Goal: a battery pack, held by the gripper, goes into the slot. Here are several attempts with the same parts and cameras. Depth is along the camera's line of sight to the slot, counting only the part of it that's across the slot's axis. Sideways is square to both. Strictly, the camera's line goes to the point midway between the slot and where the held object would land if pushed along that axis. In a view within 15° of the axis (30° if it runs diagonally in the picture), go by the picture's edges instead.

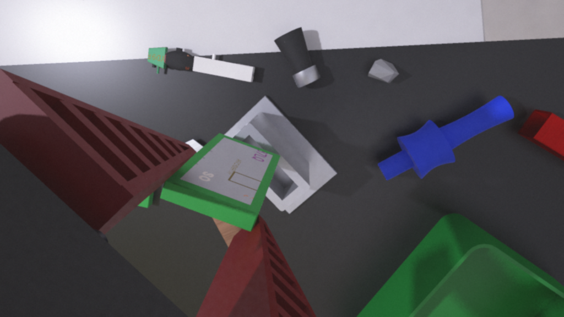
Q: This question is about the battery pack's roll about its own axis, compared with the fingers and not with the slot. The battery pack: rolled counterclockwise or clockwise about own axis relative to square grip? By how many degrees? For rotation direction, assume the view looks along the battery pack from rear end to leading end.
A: 27 deg counterclockwise
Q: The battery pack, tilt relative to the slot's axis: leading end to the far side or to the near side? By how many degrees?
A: 4 deg to the near side
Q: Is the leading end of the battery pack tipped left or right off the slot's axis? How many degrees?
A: 1 deg right
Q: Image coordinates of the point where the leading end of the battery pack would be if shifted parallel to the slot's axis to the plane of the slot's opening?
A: [248, 149]

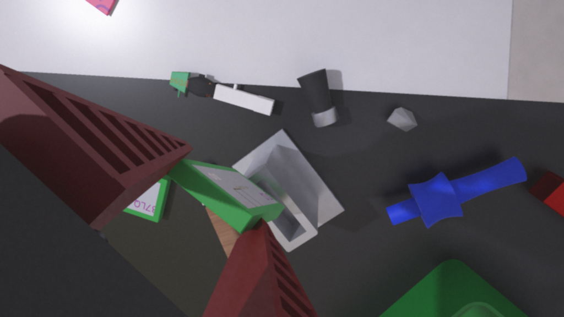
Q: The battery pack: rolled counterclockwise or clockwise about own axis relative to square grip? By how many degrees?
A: 11 deg counterclockwise
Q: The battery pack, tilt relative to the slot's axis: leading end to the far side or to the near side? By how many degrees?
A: 19 deg to the far side
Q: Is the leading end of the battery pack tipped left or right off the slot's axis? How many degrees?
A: 10 deg right
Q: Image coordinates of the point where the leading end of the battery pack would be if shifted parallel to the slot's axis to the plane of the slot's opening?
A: [257, 189]

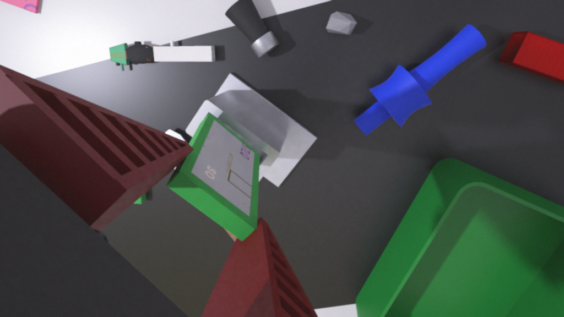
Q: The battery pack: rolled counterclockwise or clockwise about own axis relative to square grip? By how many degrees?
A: 4 deg counterclockwise
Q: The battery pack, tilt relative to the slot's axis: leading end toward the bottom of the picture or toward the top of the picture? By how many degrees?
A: 6 deg up
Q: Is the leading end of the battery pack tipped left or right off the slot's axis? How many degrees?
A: 8 deg left
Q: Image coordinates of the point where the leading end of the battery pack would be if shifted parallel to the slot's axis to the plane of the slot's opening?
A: [232, 137]
